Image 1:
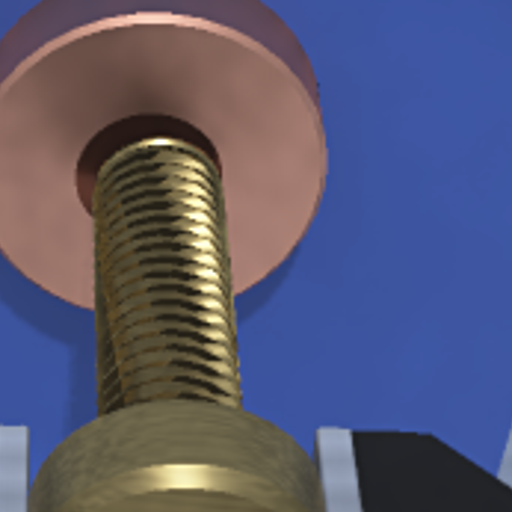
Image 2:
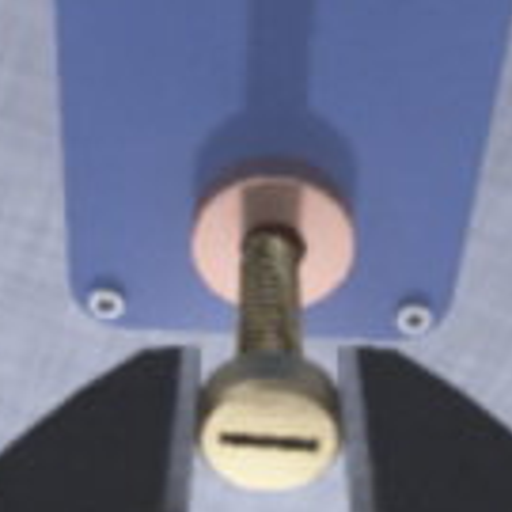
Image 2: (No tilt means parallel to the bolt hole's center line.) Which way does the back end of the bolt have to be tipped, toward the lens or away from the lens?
Away from the lens

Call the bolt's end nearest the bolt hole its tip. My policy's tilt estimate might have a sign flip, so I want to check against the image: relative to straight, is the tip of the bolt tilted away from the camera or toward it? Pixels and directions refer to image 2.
The tip is tilted away from the camera.
